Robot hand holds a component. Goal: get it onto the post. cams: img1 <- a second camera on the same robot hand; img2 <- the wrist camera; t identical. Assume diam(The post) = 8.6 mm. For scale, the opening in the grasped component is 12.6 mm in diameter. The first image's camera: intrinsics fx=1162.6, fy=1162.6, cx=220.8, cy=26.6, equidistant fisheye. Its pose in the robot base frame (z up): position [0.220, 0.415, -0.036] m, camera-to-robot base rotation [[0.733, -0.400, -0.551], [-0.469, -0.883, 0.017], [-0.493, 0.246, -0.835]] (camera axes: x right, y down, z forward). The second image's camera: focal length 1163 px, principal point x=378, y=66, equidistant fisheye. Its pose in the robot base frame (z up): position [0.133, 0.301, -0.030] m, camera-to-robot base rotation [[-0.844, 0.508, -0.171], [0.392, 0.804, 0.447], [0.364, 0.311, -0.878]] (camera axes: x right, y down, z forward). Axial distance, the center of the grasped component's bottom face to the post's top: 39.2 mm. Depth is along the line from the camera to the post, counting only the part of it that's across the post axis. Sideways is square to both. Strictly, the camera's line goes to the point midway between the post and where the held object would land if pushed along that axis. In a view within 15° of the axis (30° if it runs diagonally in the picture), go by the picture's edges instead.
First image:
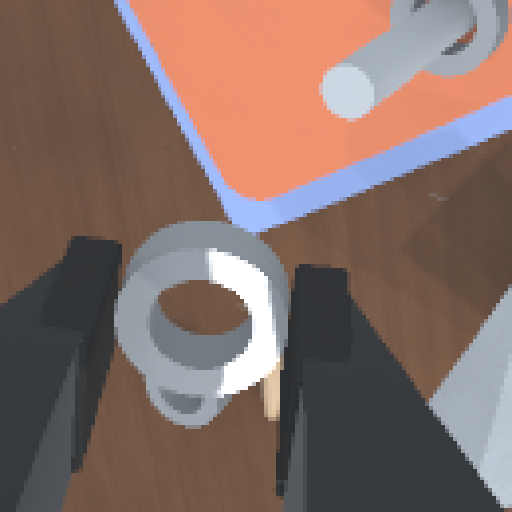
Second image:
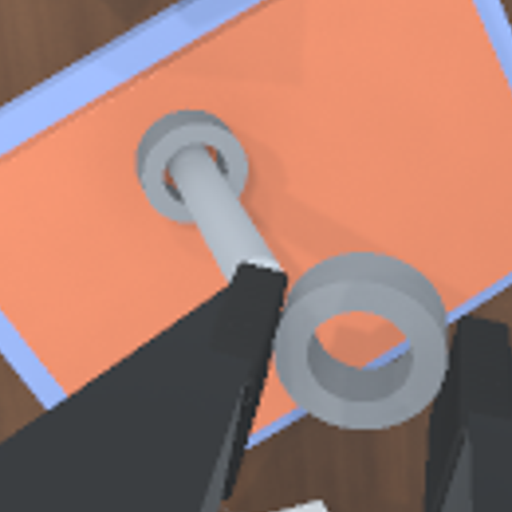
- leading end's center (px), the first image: x=206, y=292
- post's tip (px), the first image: x=347, y=92
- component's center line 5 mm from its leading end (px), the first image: x=202, y=312
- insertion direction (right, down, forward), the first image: [0.49, -0.25, 0.83]
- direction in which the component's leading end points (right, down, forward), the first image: [0.07, -0.28, 0.96]
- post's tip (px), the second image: x=257, y=281
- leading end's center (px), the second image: x=365, y=325
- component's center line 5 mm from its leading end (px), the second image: x=361, y=345
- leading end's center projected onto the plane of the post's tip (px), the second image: x=273, y=197
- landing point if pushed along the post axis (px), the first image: x=336, y=181
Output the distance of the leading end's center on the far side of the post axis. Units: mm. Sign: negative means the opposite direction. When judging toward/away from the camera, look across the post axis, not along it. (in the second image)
-11.4
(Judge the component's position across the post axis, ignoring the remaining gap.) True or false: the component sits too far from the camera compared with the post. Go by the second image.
False
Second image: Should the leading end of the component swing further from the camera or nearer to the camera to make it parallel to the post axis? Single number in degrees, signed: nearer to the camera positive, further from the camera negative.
15
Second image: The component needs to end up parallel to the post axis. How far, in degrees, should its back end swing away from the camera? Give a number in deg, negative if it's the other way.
15
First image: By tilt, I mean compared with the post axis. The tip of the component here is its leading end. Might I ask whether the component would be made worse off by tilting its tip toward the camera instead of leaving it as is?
No
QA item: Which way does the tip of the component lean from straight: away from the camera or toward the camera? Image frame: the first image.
The tip leans 19° away from the camera.
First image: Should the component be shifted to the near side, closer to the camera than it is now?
Yes
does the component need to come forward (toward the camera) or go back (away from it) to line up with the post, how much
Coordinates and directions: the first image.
forward, 11.3 mm
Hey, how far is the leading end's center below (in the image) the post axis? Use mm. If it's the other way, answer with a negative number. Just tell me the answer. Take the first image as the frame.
9.3
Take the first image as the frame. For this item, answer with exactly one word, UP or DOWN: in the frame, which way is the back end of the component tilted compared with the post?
DOWN
